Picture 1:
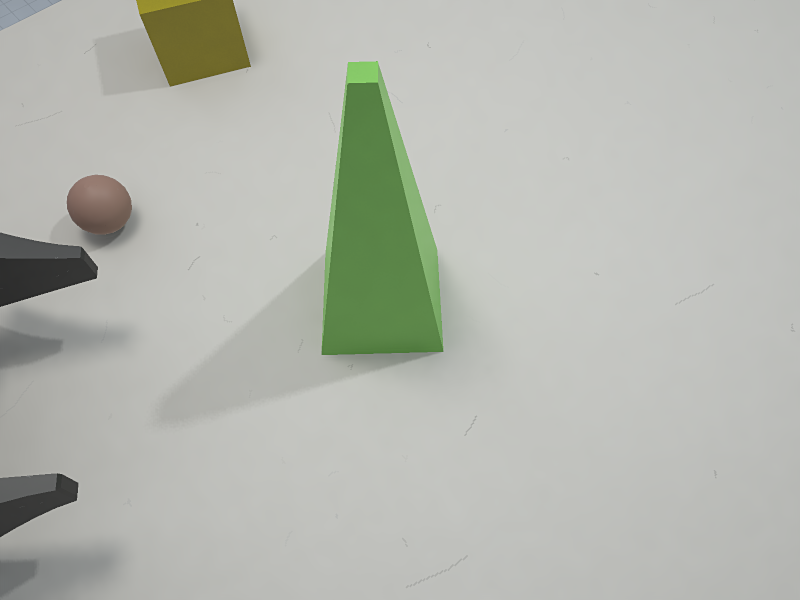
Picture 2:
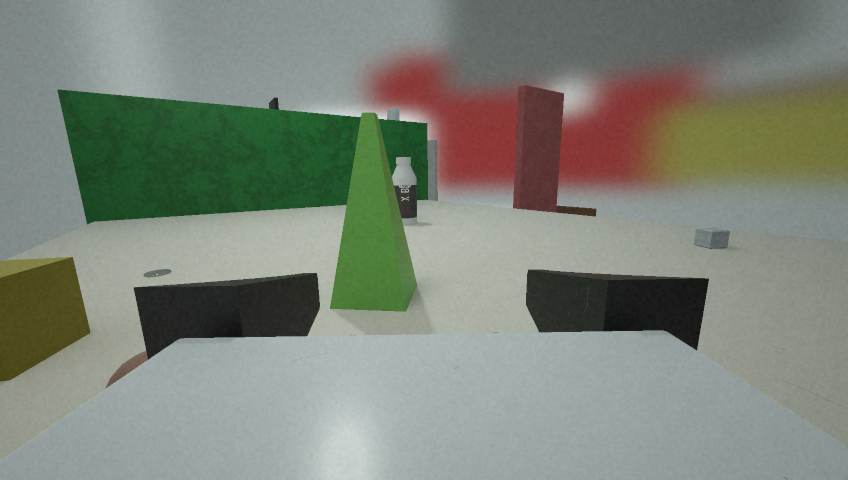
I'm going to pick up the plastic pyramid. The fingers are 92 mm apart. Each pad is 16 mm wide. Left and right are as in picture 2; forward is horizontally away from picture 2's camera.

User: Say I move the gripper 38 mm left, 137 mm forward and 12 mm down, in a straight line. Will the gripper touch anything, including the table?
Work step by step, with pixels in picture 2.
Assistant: Path of the gripper's tip: (422, 288) to (379, 247)
Height above the table: 51 mm to 39 mm
Nothing is in the way.
Answer: No
